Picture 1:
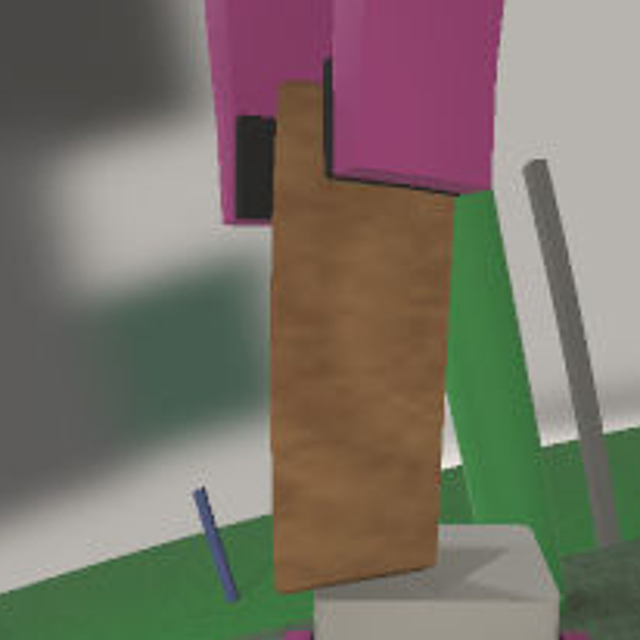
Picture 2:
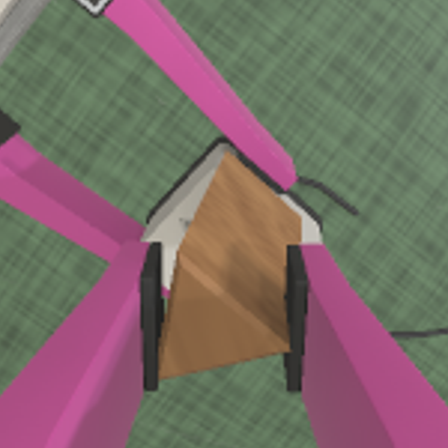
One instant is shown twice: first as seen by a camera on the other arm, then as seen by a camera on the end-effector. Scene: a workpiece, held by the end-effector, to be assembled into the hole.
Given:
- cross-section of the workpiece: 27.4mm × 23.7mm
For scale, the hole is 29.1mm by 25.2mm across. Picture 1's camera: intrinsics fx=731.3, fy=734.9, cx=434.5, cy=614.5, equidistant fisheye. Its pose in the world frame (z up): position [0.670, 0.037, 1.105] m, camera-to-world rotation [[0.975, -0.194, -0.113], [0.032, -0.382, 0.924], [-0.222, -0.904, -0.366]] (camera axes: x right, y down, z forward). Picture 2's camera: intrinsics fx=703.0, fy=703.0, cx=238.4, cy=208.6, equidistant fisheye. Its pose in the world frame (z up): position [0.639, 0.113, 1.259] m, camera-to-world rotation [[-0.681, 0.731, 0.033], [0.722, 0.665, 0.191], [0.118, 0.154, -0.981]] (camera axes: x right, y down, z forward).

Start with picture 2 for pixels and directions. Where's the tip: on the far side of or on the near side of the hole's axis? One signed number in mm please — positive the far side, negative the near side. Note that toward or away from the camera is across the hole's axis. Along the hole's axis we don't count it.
-18
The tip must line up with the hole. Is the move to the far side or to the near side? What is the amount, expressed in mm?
18 mm to the far side
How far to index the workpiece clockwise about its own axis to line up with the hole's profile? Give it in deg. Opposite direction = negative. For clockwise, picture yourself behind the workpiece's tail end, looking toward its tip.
-30
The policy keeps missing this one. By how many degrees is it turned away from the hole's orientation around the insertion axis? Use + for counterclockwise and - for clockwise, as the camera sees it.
-30°
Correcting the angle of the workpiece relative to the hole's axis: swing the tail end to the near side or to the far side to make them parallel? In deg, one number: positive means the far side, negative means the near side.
-1
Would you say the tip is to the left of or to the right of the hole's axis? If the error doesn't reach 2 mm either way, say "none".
Right
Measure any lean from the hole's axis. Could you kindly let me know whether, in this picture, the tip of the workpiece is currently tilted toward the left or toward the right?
The tip is tilted toward the right.
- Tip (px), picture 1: (339, 567)
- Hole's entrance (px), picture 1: (436, 556)
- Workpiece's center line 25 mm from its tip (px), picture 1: (340, 415)
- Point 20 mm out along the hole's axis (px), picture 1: (437, 442)
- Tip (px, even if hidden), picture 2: (245, 203)
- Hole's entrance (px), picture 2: (229, 260)
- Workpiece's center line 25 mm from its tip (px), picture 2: (235, 235)
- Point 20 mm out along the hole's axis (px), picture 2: (225, 290)
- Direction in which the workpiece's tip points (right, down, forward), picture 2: [0.10, -0.32, 0.94]
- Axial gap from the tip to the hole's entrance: 1 mm
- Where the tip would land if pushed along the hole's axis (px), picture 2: (245, 202)
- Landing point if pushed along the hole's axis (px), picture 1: (339, 572)
